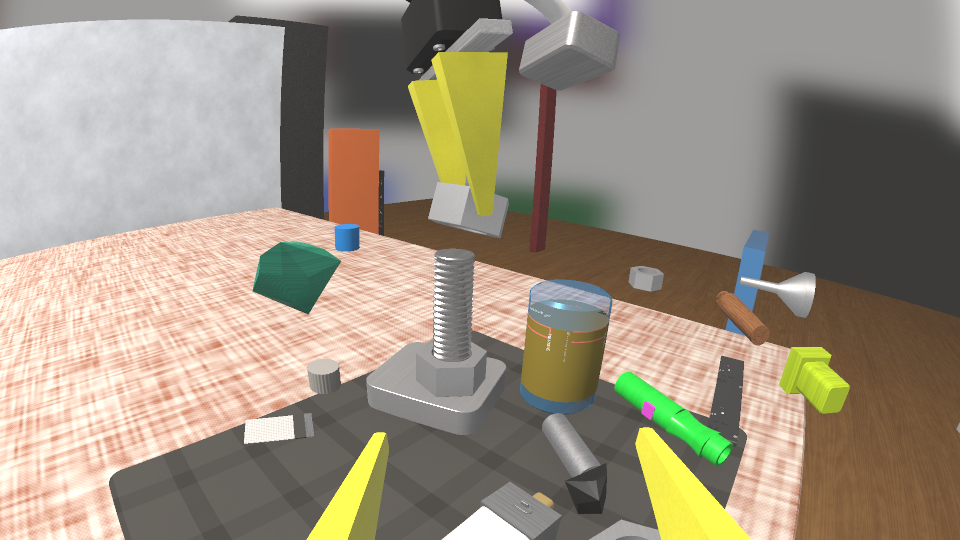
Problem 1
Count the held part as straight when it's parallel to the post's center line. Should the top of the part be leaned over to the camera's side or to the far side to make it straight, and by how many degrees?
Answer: To the camera's side, 14.2 degrees.
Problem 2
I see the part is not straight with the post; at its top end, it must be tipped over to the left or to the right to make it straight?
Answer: It must be tipped to the left.
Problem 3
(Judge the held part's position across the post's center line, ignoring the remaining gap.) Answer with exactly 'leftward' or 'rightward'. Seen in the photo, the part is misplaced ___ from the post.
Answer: rightward
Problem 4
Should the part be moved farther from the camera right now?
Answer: Yes
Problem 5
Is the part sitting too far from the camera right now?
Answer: No
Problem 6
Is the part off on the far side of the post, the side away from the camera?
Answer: No
